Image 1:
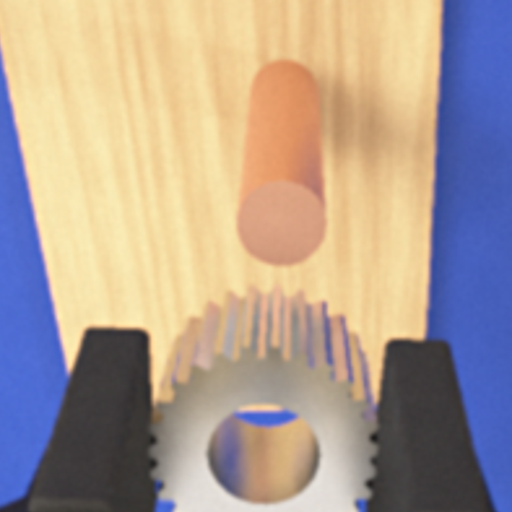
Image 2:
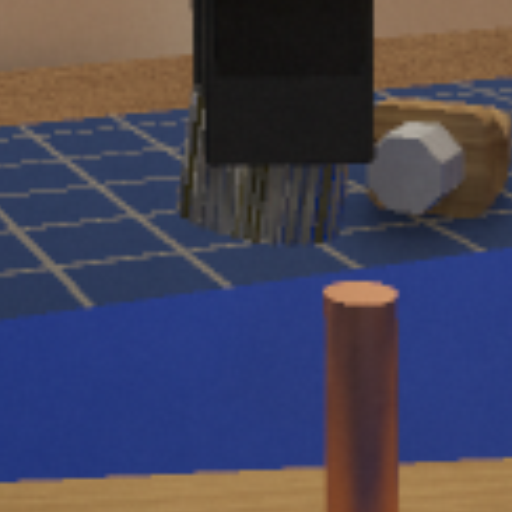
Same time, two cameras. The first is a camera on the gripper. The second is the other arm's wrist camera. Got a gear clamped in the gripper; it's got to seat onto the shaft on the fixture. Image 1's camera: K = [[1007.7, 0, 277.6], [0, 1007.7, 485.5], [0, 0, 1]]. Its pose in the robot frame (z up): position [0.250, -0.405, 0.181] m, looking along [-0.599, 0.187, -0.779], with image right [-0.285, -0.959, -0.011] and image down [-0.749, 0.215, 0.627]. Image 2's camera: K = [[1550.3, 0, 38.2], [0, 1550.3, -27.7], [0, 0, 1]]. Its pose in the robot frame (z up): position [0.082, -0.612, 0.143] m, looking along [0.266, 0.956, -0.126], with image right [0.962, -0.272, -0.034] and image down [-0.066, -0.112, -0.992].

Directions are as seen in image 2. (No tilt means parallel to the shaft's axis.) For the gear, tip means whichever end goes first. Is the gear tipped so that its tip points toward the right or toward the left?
Its tip points toward the left.

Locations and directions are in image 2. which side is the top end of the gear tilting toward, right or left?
right

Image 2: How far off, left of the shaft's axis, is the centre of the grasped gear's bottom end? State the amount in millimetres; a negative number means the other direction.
17

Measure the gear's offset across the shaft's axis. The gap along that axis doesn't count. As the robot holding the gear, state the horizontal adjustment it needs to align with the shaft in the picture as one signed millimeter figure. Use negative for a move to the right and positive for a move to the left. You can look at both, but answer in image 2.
-17 mm
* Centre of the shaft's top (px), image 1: (281, 224)
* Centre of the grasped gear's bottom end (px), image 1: (267, 383)
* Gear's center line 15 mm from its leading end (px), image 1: (264, 435)
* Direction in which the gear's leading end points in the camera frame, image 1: [0.01, -0.50, 0.86]
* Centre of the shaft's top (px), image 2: (360, 292)
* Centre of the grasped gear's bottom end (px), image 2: (257, 220)
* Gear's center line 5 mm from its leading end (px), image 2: (261, 190)
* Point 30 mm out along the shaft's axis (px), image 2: (359, 113)
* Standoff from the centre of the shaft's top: 12 mm
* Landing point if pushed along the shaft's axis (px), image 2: (258, 292)
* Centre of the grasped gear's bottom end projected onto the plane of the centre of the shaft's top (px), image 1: (269, 335)
